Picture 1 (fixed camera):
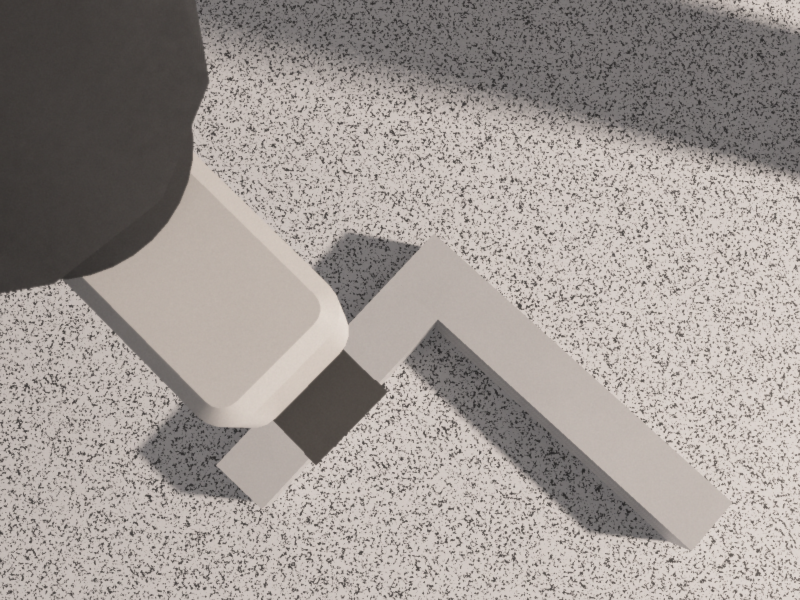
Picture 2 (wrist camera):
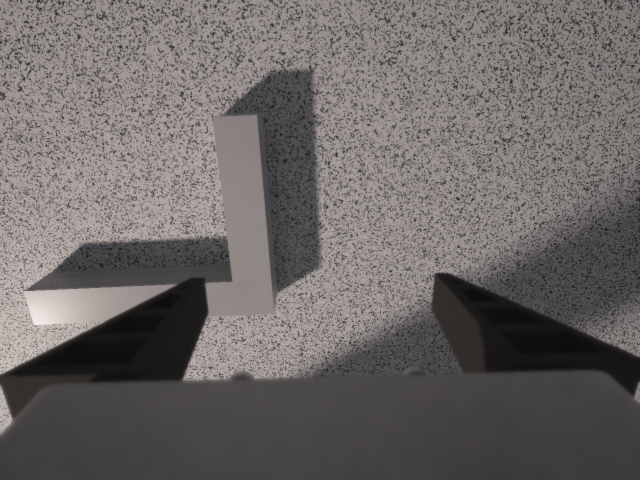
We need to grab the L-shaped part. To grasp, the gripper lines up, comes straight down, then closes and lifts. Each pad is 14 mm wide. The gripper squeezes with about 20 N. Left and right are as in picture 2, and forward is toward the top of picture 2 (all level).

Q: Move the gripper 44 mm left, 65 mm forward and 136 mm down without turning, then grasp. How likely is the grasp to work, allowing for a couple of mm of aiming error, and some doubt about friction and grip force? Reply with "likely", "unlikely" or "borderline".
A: unlikely

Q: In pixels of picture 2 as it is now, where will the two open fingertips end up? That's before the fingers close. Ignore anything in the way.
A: (175, 95) and (306, 94)

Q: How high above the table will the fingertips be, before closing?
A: 14 mm
